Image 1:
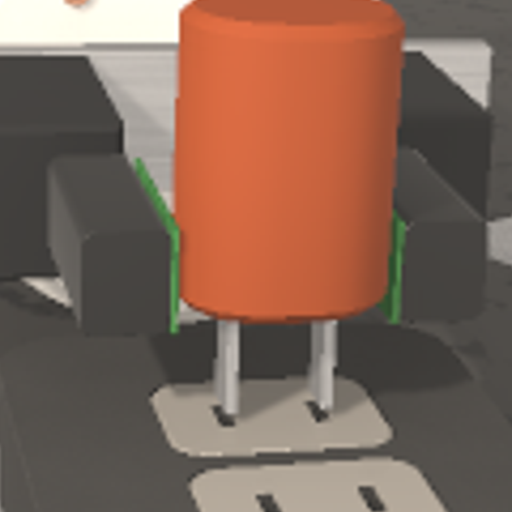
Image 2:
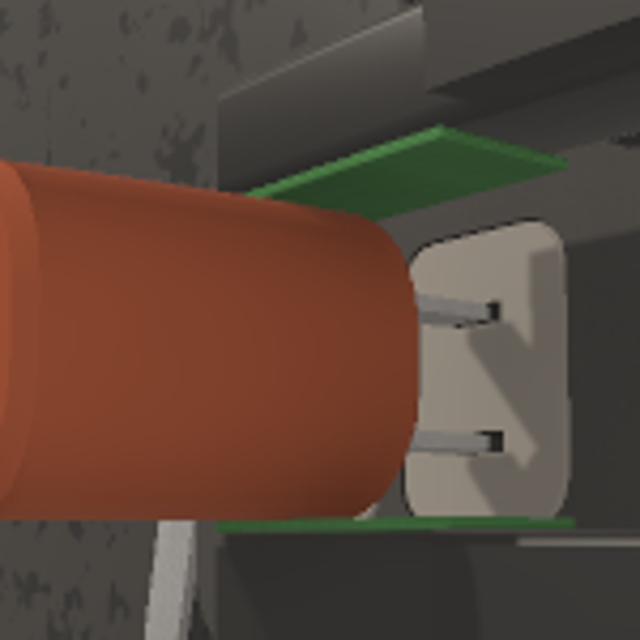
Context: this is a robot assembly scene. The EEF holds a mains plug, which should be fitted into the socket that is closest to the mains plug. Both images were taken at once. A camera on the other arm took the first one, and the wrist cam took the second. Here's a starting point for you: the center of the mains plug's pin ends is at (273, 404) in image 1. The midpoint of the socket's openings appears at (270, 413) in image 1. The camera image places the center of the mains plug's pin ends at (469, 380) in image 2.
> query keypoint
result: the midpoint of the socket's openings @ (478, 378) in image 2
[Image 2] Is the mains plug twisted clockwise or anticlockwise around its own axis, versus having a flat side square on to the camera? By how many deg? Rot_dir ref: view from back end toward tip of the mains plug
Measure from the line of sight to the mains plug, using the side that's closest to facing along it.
Anticlockwise, 9°
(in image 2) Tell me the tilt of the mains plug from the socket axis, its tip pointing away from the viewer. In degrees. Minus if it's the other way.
0
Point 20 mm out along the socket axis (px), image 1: (276, 268)
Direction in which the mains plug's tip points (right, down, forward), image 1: [-0.12, 0.94, 0.33]
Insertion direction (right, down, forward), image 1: [-0.12, 0.94, 0.33]
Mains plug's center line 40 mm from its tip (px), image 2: (104, 348)
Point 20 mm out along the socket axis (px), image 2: (315, 361)
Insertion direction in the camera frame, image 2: [0.83, -0.01, 0.56]
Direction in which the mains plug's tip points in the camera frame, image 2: [0.83, -0.01, 0.56]
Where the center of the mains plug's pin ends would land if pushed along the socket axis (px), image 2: (478, 381)
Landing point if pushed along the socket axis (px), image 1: (272, 413)
